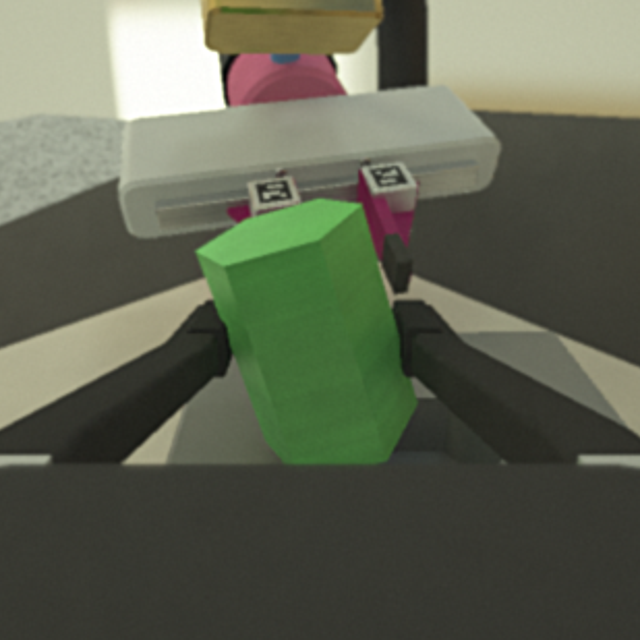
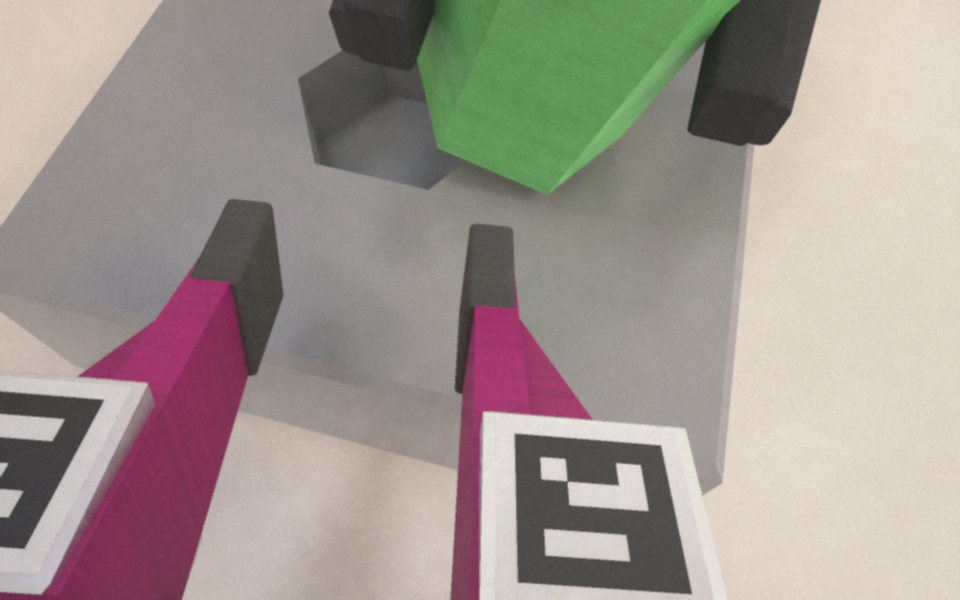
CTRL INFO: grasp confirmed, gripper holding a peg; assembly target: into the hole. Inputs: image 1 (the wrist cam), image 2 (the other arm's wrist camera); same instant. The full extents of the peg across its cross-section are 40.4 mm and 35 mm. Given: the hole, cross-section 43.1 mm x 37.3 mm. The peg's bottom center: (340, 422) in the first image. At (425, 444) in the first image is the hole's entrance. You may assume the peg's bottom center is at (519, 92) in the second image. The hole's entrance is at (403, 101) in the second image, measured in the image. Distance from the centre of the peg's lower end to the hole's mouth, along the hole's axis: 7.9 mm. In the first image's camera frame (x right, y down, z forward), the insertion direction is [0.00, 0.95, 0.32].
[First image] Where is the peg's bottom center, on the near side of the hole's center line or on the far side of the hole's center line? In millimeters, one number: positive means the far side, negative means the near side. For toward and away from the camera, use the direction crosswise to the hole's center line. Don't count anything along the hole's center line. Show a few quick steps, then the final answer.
The first image: bottom at (340, 422), hole at (425, 444)
The second image: bottom at (519, 92), hole at (403, 101)
Let g be the gap along the axis, d the offset away from the first image's camera, and s the offset to the right in the first image
s ≈ -21.8 mm
In the first image it looks 1.7 mm out along the axis: 0.75 g + 0.66 d + 0.06 s = 1.7
In the second image it looks -0.1 mm out along the axis: 0.7 g - 0.61 d + 0.38 s = -0.1
Solving: g = 7.9 mm, d = -4.4 mm
=> -4.4
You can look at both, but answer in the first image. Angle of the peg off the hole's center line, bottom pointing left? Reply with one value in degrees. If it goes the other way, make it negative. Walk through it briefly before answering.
Bottom at (340, 422)
50 mm back along its center line: (282, 243)
If it were straight, that would be at (344, 240)
The difference has a component of 63.1 px left
At about 4.3 px/mm, that's 63.1 / 4.3 = 14.7 mm
Its top leans asin(14.7 / 50) = 17° that way, so its bottom points right
=> -17
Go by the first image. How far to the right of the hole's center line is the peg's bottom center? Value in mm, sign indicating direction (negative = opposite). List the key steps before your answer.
Bottom at (340, 422), hole at (425, 444)
Gap along the axis ≈ 7.9 mm
Pushed straight in, it lands at (340, 447)
Its miss has a component of 84.7 px left
Scale that way ≈ 3.88 px/mm
Offset = 84.7 / 3.88 = 21.8 mm
=> -21.8
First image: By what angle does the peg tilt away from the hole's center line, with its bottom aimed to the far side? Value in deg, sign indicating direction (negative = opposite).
-2
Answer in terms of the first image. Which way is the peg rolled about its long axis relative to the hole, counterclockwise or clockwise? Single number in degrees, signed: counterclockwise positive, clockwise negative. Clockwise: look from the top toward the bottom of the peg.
-1
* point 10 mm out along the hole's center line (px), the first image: (427, 412)
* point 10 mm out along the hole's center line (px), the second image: (398, 61)
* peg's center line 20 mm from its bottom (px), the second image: (563, 15)
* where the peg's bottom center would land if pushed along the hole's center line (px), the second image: (516, 123)
